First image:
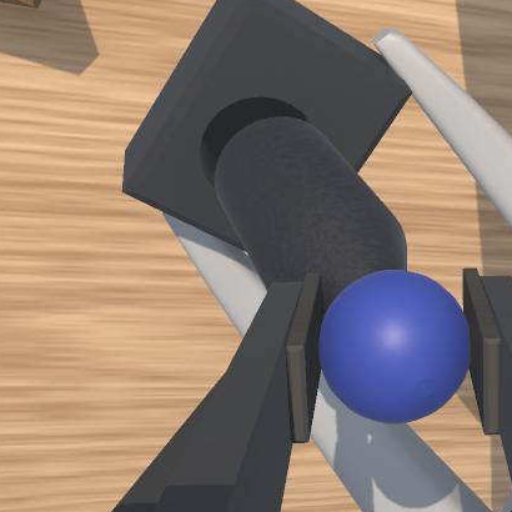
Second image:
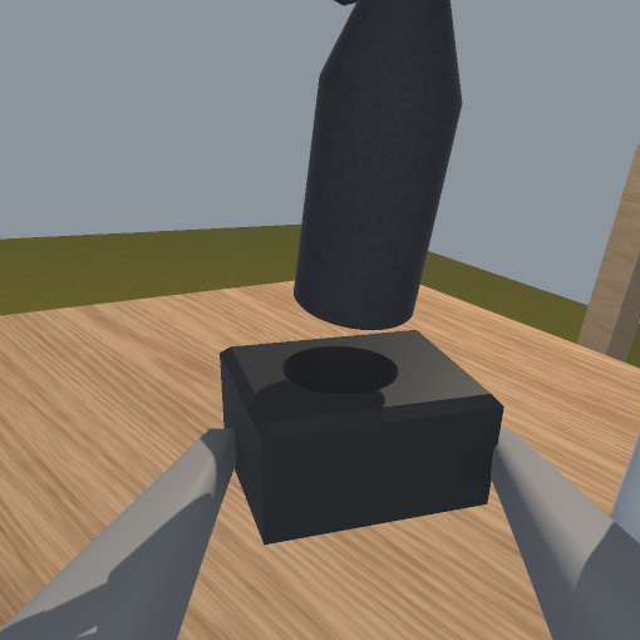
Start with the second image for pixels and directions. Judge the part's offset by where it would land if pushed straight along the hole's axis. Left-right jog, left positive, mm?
1.9 mm

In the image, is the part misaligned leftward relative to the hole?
No

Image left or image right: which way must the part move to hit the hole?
Image left

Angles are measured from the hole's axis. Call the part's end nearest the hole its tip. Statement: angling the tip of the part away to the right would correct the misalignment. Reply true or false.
true

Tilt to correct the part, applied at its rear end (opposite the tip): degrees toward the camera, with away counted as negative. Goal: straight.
-6°

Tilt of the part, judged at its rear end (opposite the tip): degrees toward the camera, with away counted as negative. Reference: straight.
6°
